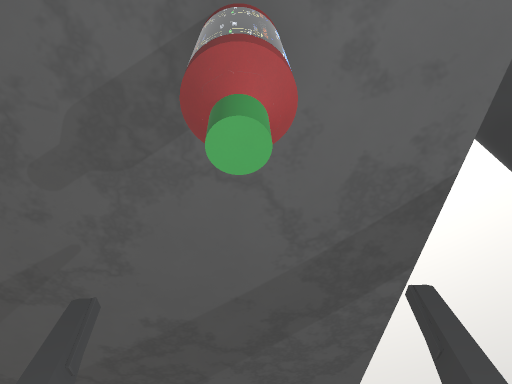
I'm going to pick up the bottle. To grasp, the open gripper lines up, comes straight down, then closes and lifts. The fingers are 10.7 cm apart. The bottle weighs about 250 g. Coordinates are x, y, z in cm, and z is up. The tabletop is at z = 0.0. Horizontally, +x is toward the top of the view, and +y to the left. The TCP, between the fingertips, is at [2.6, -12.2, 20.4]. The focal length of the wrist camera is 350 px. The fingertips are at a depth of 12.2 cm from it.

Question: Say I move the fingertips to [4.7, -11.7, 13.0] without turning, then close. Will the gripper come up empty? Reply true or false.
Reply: false
